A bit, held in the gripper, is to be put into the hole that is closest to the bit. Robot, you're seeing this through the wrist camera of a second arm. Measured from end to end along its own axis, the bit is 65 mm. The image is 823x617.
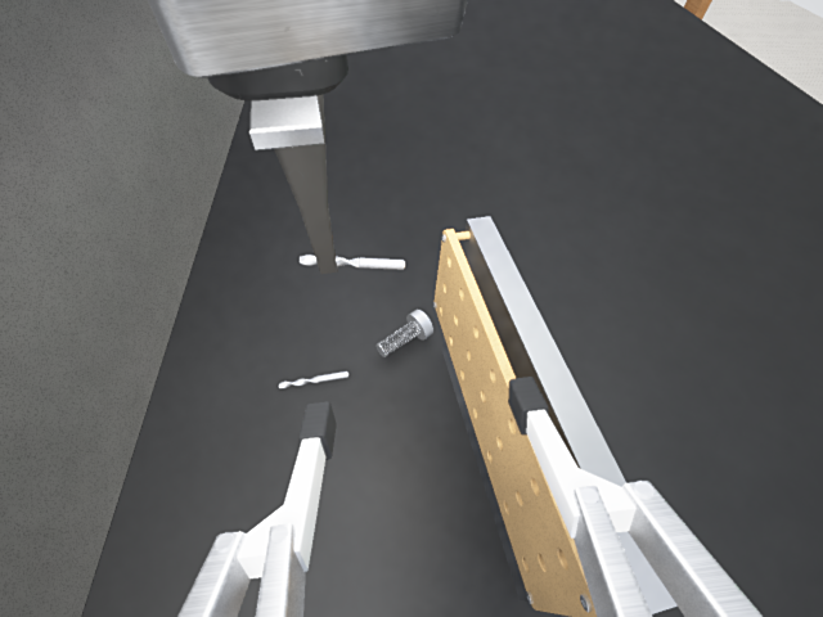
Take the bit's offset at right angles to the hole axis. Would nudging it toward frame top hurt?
Yes
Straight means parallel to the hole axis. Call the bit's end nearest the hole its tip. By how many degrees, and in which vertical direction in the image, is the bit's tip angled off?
11° down
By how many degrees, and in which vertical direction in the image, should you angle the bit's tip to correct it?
11° up
